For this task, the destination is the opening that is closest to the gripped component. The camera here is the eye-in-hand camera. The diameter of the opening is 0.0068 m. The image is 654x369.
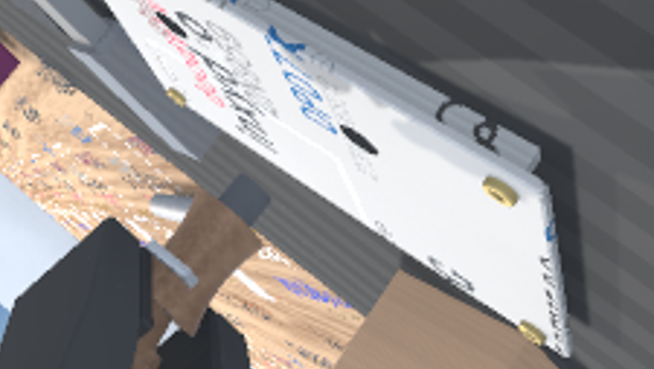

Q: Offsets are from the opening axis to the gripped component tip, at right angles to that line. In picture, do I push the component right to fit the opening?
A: Yes
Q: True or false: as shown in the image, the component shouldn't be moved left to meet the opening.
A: True
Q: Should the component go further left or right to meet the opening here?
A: right
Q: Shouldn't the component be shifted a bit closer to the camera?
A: No
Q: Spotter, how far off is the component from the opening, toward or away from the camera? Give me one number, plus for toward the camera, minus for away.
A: +3.6 mm
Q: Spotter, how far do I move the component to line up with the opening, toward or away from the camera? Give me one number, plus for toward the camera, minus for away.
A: -3.6 mm
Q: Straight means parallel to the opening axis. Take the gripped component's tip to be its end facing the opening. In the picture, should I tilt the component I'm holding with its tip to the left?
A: Yes
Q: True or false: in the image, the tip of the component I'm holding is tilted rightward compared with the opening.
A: True
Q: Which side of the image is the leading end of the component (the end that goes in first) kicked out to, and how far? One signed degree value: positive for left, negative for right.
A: -2°
